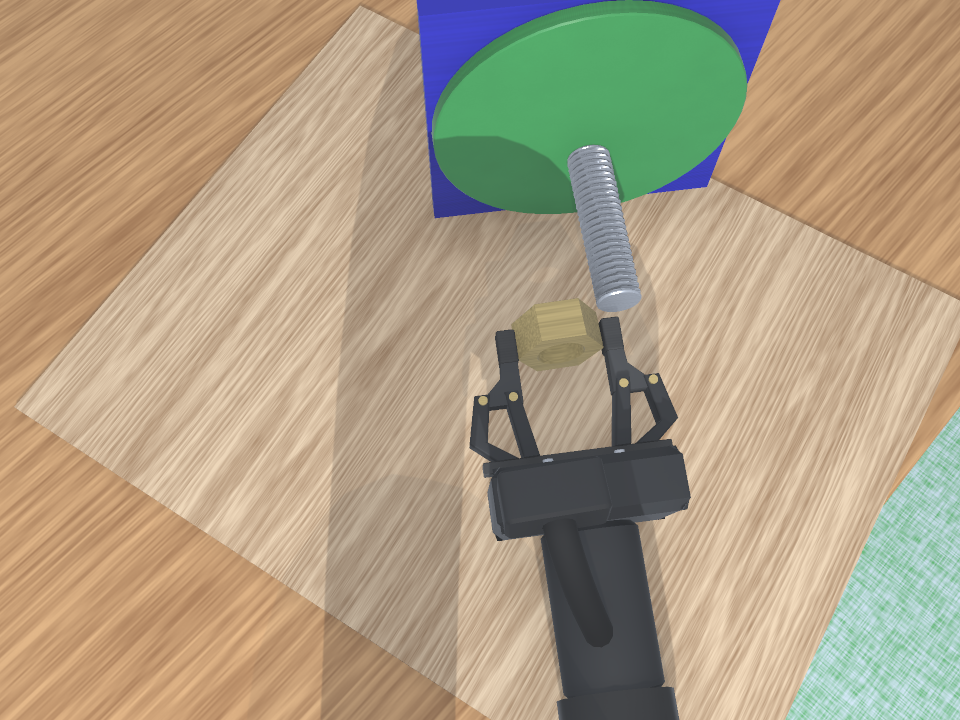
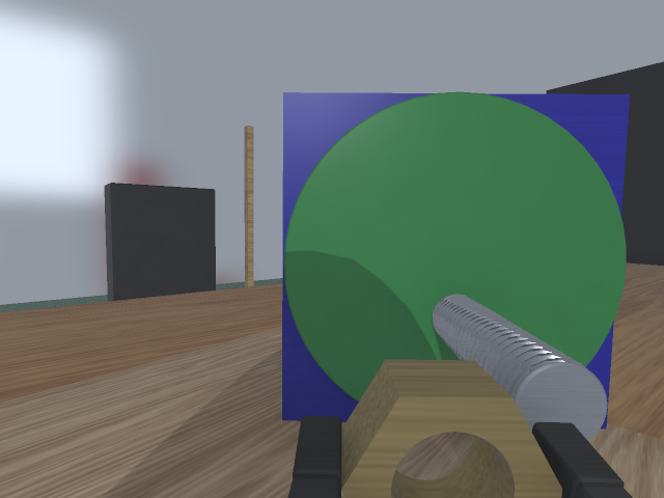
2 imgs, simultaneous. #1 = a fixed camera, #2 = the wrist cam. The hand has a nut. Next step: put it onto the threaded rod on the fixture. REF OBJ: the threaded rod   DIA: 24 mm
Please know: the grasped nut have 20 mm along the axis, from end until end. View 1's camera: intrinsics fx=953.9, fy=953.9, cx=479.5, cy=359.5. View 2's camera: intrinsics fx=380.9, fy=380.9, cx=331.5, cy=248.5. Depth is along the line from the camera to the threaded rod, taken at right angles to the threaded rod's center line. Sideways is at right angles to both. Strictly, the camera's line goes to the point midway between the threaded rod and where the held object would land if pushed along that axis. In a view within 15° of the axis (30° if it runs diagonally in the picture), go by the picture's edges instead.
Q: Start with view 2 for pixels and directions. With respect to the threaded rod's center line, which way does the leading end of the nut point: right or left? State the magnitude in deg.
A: 1° left

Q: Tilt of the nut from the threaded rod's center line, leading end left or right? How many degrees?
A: 1° left
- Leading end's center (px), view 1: (553,317)
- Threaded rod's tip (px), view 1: (619,302)
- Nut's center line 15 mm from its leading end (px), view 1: (559,344)
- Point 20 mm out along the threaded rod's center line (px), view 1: (627,337)
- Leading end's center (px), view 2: (427,433)
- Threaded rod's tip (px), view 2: (562,408)
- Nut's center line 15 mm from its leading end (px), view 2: (444,473)
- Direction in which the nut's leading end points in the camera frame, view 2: [0.00, -0.07, 1.00]
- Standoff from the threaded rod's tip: 1 mm
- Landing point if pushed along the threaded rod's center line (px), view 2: (426,432)
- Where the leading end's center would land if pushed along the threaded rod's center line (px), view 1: (553,316)
